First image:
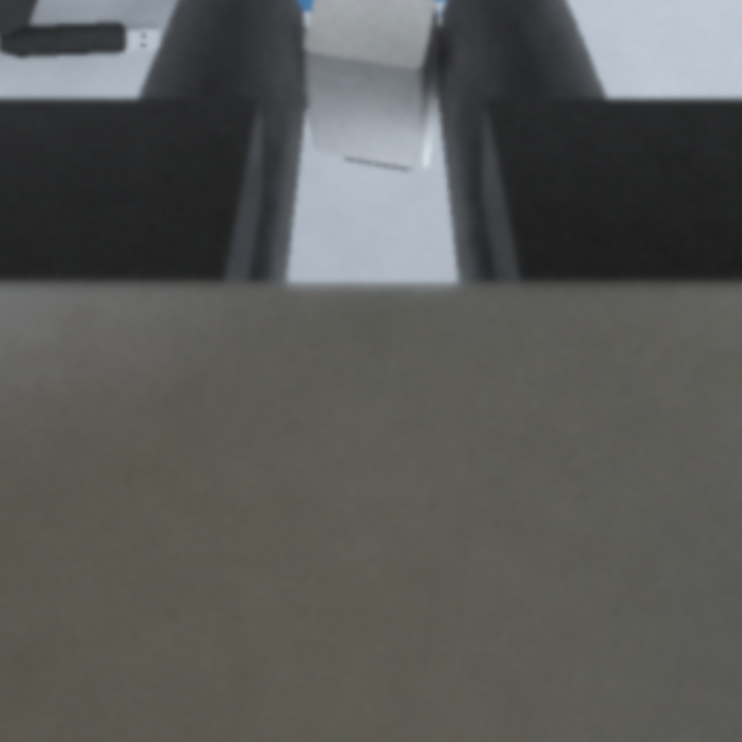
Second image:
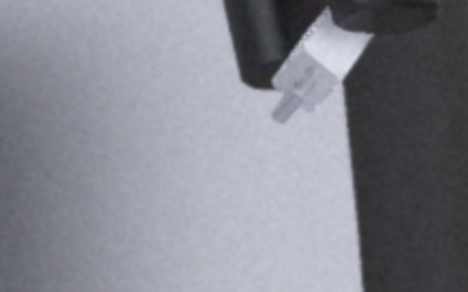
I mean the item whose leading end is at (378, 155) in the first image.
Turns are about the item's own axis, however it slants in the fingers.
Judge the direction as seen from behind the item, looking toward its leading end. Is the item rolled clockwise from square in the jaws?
yes
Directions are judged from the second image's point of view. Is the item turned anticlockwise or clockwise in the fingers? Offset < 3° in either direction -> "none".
anticlockwise
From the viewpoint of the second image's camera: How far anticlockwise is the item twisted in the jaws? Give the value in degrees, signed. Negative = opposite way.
11
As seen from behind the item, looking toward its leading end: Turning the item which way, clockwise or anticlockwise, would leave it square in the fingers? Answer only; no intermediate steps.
anticlockwise
